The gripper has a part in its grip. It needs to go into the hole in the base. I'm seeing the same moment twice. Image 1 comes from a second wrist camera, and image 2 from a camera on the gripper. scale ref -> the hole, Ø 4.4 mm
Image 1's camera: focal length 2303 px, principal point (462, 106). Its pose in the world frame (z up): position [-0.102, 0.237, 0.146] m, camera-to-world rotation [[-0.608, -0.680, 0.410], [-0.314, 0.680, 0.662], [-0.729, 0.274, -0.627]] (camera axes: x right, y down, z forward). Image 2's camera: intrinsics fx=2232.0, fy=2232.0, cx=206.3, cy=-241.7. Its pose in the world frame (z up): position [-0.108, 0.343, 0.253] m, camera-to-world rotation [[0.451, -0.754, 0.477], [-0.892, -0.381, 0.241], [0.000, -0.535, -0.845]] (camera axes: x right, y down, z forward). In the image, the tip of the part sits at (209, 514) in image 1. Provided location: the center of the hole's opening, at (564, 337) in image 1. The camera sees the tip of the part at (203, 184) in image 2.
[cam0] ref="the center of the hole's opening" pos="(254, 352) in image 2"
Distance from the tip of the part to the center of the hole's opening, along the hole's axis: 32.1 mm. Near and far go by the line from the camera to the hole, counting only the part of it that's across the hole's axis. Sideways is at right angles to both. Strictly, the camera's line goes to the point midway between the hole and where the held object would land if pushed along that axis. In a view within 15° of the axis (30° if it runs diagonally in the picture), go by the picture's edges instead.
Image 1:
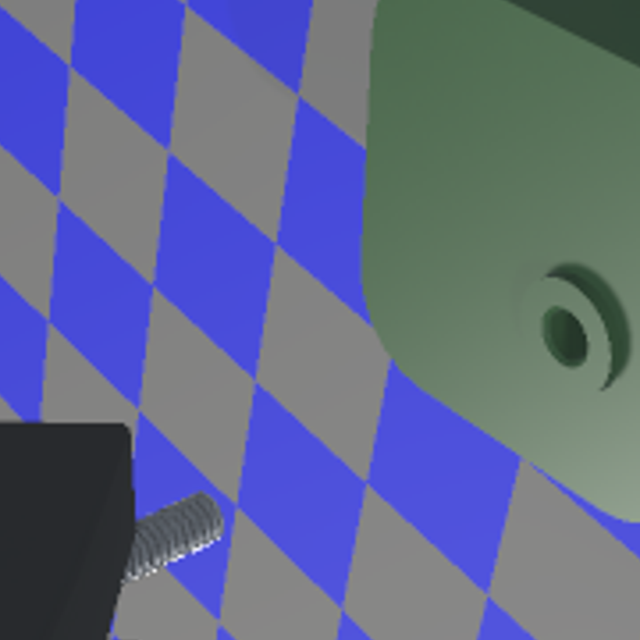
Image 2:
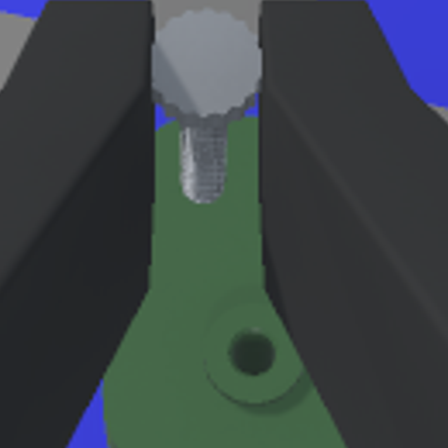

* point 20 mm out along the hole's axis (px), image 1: (379, 426)
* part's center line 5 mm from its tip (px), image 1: (155, 540)
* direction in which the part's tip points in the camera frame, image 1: [0.73, -0.27, 0.63]
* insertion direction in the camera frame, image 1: [0.73, -0.27, 0.63]
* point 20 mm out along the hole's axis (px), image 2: (257, 287)
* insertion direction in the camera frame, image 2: [0.00, 0.53, 0.85]
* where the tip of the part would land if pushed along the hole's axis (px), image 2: (203, 300)
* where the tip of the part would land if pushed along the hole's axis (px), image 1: (516, 367)
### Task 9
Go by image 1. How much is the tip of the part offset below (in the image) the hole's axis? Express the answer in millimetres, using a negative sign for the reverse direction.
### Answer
0.5
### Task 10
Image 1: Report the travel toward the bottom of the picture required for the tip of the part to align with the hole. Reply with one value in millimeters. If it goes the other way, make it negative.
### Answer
-0.5
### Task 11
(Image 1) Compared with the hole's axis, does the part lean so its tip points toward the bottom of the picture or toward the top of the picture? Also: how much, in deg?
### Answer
0.3° down
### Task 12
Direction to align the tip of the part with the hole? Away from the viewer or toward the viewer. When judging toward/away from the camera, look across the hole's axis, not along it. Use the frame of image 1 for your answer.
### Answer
toward
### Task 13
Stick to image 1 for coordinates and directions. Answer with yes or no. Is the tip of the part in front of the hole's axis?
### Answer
no
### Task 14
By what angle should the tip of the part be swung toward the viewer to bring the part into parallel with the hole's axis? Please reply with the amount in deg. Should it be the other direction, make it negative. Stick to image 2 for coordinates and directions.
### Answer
0.1
